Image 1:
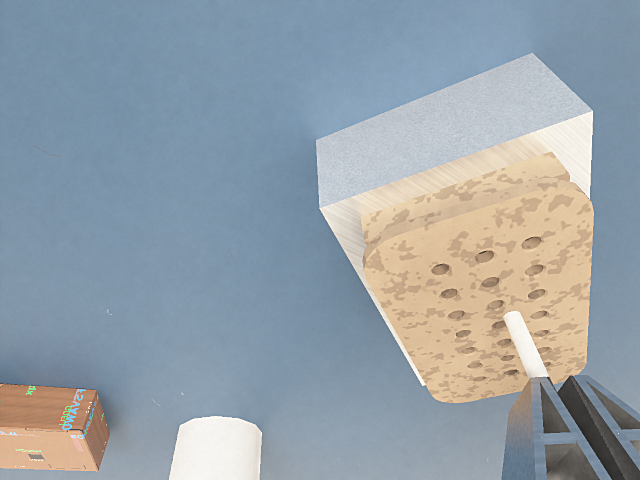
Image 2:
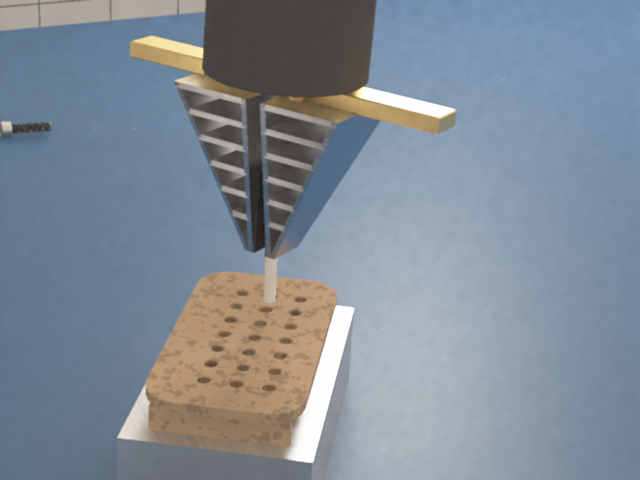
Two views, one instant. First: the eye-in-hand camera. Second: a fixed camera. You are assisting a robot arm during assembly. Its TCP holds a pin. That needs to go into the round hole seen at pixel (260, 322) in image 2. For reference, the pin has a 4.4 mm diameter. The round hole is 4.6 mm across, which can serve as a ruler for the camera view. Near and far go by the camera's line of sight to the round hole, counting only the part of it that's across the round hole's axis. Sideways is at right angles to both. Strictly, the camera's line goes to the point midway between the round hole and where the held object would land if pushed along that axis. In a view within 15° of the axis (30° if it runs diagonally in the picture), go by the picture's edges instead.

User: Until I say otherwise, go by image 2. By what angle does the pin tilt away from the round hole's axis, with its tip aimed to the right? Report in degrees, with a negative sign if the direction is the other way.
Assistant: 0
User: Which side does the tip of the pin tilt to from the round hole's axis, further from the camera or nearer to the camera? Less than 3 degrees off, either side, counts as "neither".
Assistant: neither
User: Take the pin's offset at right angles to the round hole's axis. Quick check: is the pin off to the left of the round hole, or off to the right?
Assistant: It's off to the right.
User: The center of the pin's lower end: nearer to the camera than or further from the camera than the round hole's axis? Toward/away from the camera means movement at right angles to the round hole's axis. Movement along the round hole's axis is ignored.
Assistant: Further
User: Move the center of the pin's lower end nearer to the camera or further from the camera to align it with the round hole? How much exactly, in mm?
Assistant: 4.5 mm nearer
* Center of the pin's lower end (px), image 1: (510, 313)
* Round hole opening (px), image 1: (496, 306)
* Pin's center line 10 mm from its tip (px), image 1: (525, 346)
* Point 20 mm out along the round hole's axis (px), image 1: (522, 370)
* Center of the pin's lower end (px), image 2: (269, 301)
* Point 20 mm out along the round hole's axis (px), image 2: (262, 273)
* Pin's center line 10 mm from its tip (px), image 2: (270, 277)
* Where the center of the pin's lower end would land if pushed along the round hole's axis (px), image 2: (268, 317)
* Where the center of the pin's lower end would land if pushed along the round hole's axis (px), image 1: (502, 294)
